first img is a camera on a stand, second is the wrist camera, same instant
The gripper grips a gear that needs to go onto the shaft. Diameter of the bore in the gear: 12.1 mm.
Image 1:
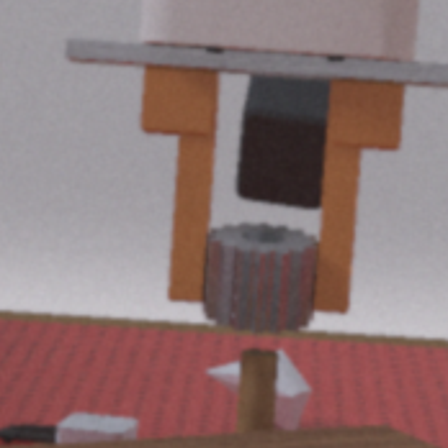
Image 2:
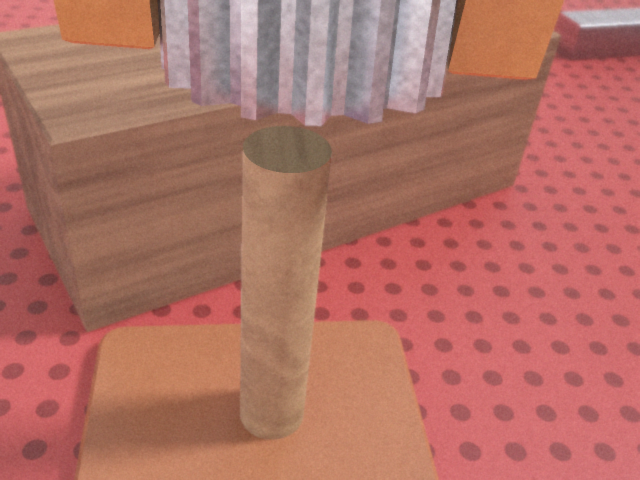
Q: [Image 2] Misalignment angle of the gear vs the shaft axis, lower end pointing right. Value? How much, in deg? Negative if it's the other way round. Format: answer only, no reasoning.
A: 1
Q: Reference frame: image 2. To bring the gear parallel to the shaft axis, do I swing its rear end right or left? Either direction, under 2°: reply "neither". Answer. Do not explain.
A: neither
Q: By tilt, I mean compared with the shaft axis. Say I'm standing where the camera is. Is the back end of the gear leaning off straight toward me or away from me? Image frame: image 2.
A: Away
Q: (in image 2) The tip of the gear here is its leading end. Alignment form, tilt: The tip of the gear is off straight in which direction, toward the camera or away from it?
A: The tip is off straight by 7° toward the camera.
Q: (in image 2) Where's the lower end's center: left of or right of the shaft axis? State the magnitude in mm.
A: Right, 1 mm
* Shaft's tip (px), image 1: (260, 352)
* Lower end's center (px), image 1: (257, 316)
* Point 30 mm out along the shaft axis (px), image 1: (266, 250)
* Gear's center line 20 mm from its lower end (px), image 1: (262, 250)
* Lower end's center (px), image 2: (304, 72)
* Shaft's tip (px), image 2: (287, 148)
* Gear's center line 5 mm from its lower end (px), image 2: (306, 28)
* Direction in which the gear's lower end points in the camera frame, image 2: [-0.06, 0.85, 0.52]
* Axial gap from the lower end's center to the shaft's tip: 10 mm
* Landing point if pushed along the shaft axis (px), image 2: (298, 148)
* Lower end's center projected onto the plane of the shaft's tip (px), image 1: (255, 352)
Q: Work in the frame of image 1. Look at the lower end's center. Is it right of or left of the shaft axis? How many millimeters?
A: Left, 1 mm
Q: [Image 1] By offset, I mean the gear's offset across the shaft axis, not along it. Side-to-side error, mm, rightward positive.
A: -1 mm
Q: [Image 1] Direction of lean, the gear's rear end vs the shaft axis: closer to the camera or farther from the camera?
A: Closer
